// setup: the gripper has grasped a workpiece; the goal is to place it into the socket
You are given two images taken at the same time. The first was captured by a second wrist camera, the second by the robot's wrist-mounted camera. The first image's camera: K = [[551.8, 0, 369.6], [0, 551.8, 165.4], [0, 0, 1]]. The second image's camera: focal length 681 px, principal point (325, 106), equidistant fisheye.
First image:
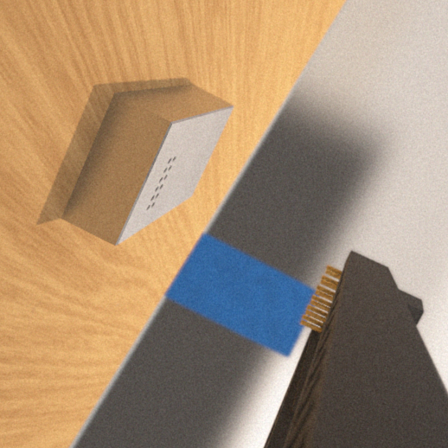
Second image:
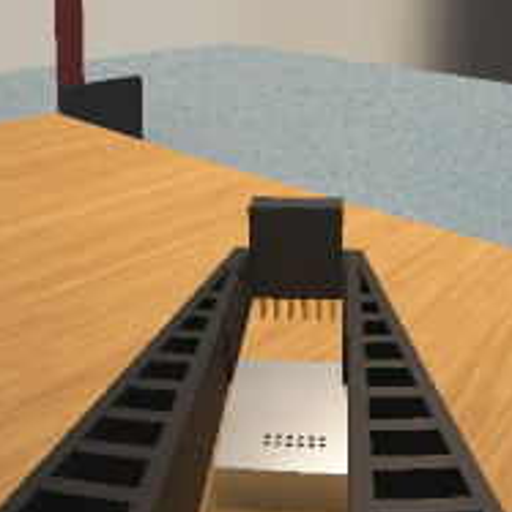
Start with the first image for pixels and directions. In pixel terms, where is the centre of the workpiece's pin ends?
(313, 294)

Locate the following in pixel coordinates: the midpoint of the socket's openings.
(161, 183)

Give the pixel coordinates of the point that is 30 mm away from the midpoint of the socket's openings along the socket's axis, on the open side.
(244, 225)

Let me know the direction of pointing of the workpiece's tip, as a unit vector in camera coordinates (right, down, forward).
[-0.90, -0.43, -0.06]

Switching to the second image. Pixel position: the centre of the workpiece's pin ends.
(298, 315)

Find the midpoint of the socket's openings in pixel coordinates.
(294, 441)

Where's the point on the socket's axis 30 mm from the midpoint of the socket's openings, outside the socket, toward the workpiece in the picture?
(296, 366)

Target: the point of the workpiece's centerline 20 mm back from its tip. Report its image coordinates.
(296, 243)

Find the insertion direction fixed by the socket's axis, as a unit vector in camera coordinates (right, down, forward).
[-0.04, 0.98, 0.22]

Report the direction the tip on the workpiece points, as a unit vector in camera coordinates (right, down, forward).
[0.00, 0.98, 0.19]

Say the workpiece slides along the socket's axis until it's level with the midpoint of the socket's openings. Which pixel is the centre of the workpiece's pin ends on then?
(294, 482)

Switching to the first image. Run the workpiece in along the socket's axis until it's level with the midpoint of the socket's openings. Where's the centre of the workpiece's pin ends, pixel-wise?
(131, 200)

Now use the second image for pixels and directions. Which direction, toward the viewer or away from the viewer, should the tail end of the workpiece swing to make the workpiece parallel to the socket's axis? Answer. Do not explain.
toward

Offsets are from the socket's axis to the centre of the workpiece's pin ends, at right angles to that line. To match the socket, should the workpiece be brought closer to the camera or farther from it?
Farther

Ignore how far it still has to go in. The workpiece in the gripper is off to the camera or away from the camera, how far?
To the camera, 20 mm.

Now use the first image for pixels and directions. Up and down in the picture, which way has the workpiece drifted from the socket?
Down

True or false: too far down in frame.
True
